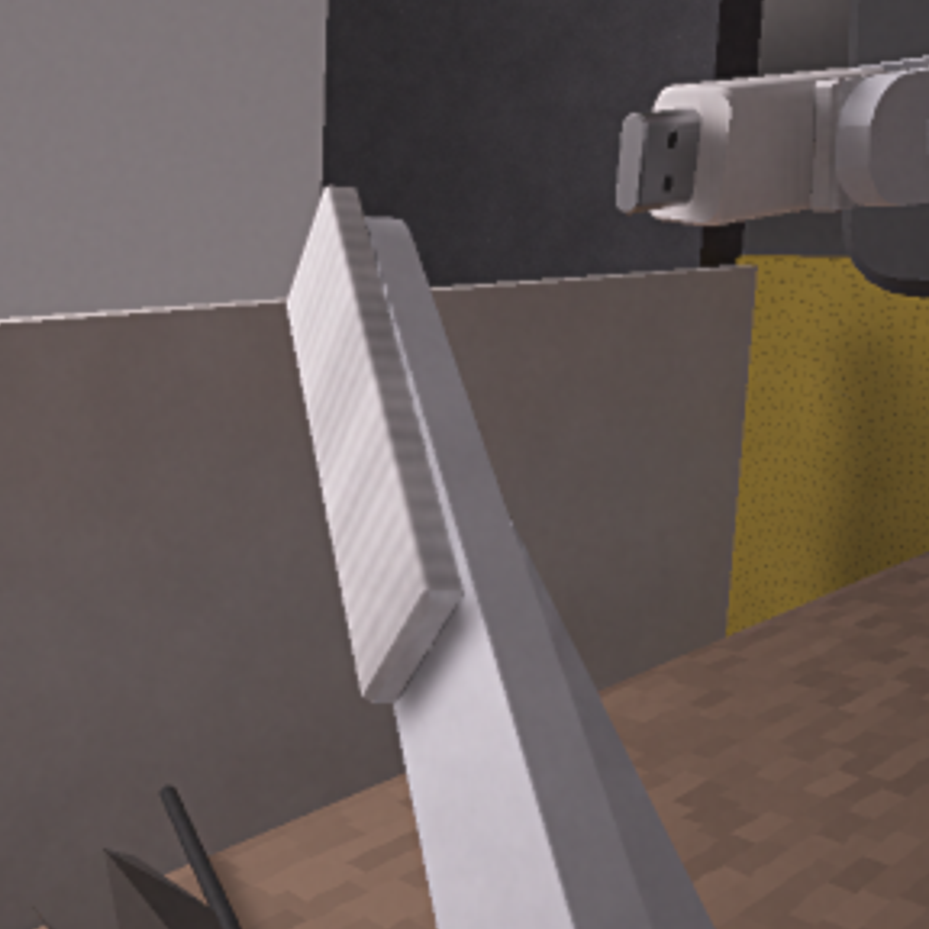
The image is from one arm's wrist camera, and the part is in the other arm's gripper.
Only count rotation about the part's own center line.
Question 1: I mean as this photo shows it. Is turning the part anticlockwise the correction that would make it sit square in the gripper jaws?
Yes
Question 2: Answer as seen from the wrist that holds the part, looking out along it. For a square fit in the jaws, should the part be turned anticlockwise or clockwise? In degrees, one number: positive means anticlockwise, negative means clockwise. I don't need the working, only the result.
-6
